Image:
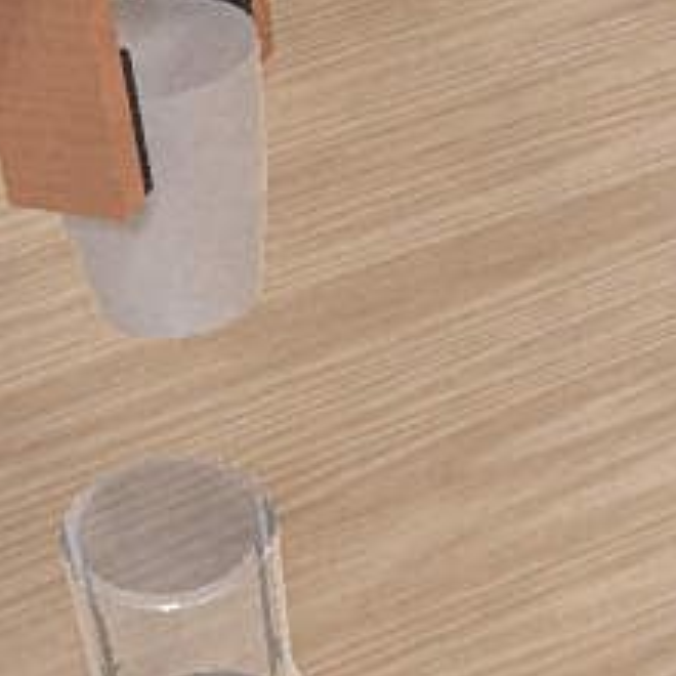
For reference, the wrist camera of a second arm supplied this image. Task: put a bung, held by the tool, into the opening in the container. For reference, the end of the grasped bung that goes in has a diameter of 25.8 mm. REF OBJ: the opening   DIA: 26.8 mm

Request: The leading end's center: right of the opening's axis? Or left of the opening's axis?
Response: right
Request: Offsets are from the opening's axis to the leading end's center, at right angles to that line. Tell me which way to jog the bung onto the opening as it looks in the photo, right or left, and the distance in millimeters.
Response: Left, 6 millimeters
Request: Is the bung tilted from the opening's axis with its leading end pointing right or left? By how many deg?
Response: right, 1°
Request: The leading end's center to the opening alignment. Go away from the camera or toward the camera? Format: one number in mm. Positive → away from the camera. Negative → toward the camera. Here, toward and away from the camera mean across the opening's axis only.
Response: 4
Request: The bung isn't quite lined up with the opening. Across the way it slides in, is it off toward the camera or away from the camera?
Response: toward
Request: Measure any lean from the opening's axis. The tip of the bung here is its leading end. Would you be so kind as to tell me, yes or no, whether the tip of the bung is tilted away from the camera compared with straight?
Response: No
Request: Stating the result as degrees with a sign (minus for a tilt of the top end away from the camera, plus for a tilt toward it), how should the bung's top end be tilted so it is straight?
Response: +6°
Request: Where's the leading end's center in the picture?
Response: (178, 290)
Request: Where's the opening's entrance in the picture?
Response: (168, 525)
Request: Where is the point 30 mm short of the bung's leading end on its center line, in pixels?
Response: (140, 66)
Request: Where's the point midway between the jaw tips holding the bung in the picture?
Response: (150, 124)
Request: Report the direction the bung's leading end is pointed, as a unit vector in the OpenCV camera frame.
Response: [0.08, 0.74, 0.66]
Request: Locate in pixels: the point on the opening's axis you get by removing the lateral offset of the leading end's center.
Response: (125, 280)
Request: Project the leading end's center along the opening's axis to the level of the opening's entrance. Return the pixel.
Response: (214, 536)
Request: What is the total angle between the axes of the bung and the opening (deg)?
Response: 6°
